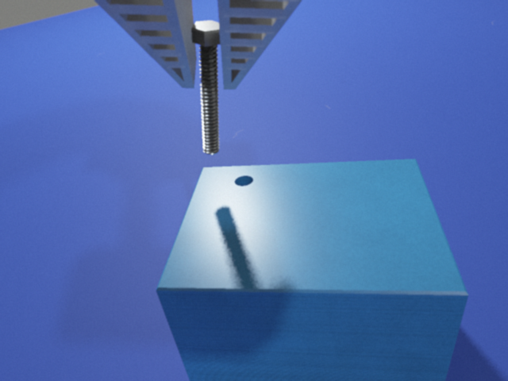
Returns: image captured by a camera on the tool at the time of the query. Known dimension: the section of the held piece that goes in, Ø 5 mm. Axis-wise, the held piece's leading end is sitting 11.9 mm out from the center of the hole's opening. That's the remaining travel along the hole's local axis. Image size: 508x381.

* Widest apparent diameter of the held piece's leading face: 16 px
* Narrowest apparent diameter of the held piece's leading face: 9 px
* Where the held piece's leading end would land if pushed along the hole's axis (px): (217, 182)
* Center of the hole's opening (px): (243, 180)
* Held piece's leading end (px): (211, 150)

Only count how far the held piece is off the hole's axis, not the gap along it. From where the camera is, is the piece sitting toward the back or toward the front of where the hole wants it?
back

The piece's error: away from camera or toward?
Away from the camera.

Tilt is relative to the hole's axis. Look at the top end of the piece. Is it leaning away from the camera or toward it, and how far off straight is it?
Toward the camera, 6.0 degrees

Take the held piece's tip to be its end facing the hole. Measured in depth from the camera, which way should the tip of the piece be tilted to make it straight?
Toward the camera
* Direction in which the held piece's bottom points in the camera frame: [-0.03, 0.76, 0.65]
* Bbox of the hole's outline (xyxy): [234, 175, 253, 186]

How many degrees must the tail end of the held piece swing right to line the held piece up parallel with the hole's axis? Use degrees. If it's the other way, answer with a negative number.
-8.2

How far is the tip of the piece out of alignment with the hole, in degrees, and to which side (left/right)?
8.2 degrees, left

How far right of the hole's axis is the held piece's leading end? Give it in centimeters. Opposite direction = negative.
-0.8
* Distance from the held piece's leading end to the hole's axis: 0.9 cm
